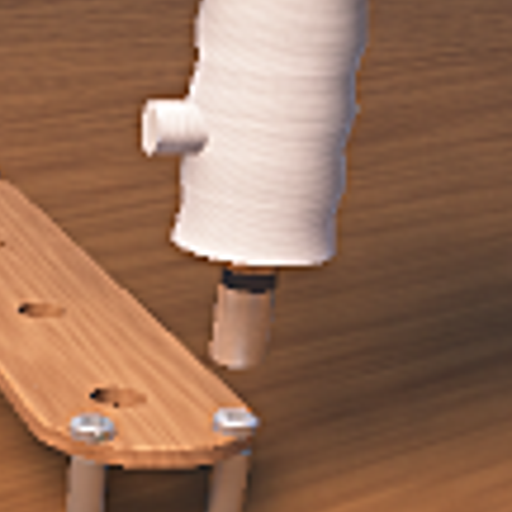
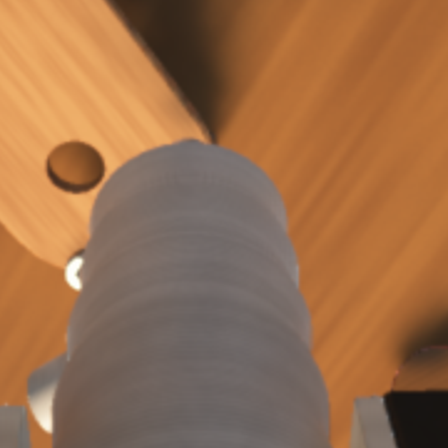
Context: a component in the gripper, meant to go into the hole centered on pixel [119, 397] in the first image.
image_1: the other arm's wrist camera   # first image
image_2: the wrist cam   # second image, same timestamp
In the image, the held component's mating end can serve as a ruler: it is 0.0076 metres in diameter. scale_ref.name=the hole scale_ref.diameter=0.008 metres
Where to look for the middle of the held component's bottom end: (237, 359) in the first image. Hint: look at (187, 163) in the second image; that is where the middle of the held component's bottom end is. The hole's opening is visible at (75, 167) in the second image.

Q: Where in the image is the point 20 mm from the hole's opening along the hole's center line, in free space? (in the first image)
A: (132, 254)
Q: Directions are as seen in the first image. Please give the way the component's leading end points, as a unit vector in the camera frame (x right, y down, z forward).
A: [-0.06, 0.88, 0.46]
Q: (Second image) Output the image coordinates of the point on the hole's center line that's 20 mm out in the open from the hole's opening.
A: (53, 250)
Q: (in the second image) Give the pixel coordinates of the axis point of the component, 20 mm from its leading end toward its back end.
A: (189, 252)
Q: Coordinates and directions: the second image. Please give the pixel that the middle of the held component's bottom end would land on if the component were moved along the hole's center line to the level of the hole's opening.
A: (187, 140)
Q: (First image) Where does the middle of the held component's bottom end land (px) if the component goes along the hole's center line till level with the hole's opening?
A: (231, 407)
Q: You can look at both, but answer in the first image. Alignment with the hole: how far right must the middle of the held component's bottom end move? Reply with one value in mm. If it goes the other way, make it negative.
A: -16
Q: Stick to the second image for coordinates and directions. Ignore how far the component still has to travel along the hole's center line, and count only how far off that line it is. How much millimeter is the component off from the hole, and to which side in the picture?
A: 14 mm to the right
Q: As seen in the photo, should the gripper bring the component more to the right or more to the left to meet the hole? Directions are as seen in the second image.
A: It should bring it more to the left.
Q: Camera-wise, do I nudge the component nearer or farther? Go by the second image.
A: farther
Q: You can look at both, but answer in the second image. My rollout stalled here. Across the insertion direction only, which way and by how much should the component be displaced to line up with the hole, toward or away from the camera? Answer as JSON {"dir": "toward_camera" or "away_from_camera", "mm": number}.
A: {"dir": "away_from_camera", "mm": 6}
